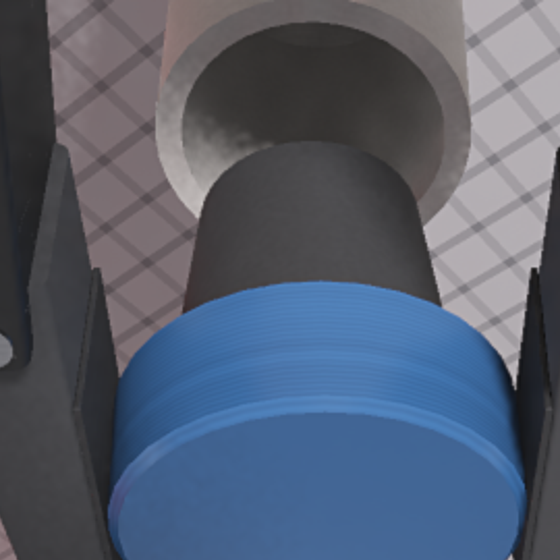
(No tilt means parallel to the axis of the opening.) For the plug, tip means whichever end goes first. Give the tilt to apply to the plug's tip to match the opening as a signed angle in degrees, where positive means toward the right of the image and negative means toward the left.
+2°

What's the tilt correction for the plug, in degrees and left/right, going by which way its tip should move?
2° right

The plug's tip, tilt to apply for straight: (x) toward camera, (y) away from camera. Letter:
y

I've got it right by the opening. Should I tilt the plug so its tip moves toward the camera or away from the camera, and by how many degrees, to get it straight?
Tip away from the camera, 5°

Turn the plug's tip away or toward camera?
away

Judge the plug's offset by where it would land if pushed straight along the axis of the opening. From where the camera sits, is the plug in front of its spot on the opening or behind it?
behind

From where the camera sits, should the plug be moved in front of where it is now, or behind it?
in front
